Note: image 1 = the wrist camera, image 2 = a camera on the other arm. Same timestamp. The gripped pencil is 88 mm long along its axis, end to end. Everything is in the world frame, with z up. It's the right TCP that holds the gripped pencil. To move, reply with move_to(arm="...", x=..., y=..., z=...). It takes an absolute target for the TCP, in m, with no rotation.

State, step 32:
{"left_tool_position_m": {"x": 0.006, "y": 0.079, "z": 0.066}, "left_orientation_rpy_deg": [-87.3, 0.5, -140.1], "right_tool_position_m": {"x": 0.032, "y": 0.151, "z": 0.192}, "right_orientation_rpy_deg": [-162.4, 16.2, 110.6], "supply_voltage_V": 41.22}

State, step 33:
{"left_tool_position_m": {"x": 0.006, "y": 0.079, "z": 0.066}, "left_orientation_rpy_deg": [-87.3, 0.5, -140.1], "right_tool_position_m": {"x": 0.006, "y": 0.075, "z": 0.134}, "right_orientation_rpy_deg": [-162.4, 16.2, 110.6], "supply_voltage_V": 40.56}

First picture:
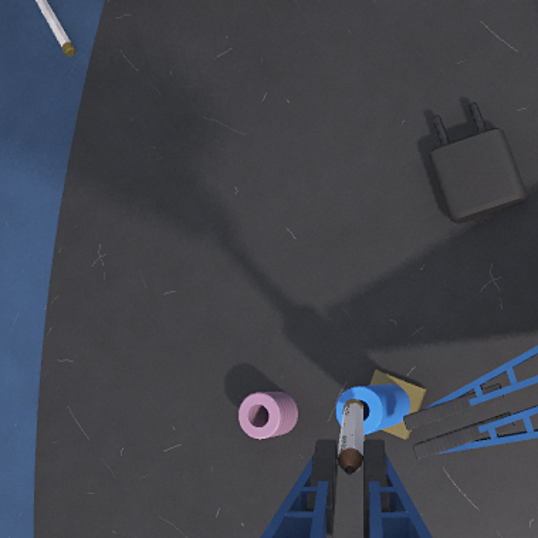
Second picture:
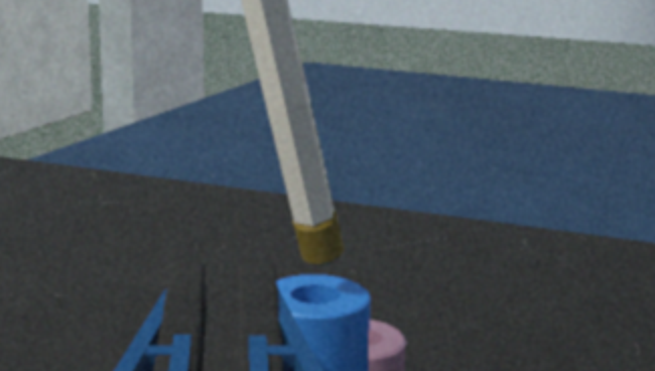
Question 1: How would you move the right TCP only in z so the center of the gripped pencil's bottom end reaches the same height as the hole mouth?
move_to(arm="right", x=0.006, y=0.075, z=0.127)

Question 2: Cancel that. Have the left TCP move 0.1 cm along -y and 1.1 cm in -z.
move_to(arm="left", x=0.006, y=0.078, z=0.055)
